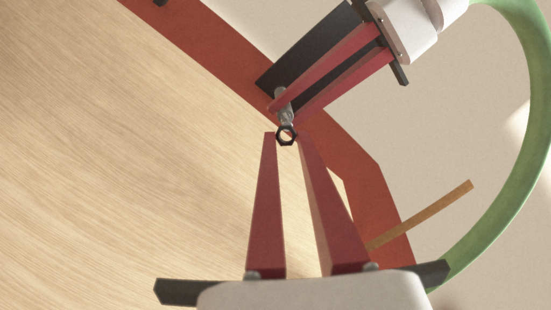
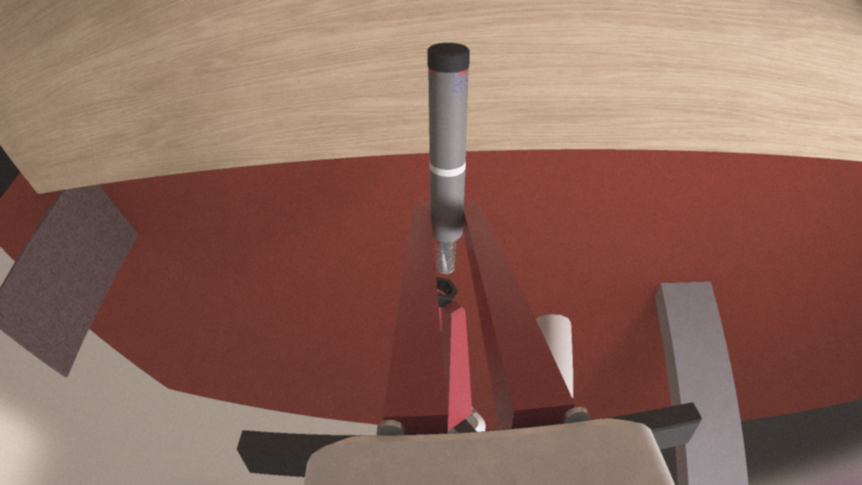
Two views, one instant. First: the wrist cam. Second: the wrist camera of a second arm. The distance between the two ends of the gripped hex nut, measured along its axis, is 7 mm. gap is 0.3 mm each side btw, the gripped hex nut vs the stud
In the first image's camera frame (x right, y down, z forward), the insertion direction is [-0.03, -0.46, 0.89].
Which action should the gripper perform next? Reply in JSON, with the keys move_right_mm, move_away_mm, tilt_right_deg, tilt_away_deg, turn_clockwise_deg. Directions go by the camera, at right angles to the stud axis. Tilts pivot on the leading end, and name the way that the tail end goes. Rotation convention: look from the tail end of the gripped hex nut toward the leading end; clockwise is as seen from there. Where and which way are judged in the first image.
{"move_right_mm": 1.3, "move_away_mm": 0.3, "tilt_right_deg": 8, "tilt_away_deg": 17, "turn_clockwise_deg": 0}
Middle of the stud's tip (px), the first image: [287, 126]
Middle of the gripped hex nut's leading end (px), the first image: [286, 134]
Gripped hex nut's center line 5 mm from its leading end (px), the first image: [285, 135]
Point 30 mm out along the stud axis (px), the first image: [290, 145]
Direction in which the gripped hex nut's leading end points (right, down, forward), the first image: [0.16, -0.21, 0.96]
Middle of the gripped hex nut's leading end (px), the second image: [443, 287]
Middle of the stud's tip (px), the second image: [445, 268]
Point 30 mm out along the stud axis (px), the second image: [445, 311]
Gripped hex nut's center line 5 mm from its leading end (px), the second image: [440, 294]
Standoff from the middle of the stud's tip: 13.9 mm
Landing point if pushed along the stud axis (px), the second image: [443, 266]
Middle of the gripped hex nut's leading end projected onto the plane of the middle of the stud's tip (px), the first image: [285, 126]
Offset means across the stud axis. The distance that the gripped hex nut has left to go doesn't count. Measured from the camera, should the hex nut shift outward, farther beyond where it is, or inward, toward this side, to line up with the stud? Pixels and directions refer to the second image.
Inward
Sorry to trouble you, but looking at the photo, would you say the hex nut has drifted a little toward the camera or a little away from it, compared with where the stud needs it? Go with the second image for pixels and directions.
away
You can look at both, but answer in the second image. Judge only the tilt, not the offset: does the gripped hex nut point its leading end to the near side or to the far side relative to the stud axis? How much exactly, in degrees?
Far side, 1°
